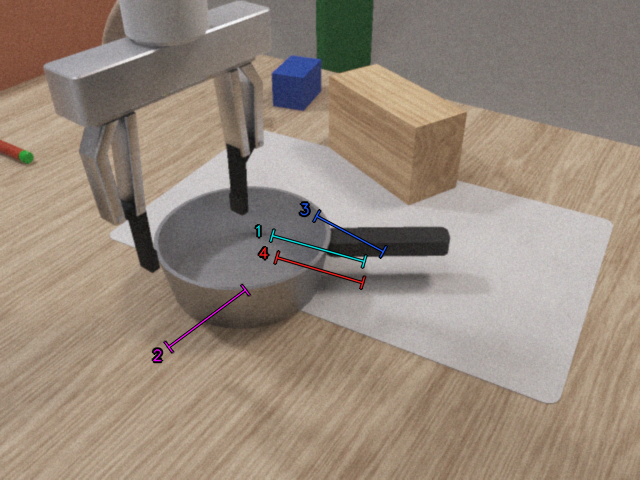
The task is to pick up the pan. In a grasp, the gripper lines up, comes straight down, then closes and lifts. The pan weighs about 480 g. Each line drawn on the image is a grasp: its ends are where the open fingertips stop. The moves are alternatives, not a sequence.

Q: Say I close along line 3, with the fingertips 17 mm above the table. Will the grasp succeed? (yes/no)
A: no

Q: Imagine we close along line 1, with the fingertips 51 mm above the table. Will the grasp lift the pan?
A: No
